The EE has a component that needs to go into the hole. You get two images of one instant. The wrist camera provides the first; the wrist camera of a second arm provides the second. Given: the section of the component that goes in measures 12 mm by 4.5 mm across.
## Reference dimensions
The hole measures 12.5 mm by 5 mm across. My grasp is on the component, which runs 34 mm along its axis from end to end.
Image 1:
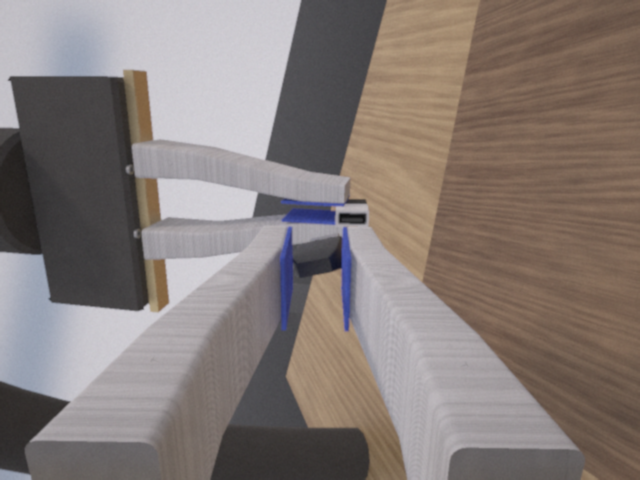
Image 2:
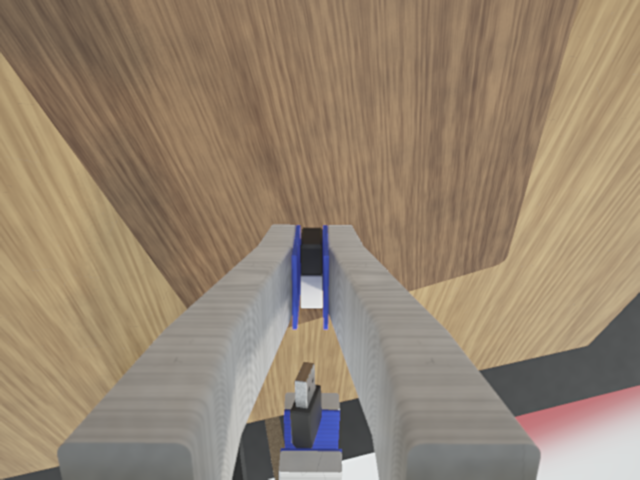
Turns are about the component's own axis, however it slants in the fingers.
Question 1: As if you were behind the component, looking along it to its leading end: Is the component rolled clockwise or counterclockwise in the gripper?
counterclockwise

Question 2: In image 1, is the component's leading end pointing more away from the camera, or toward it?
away
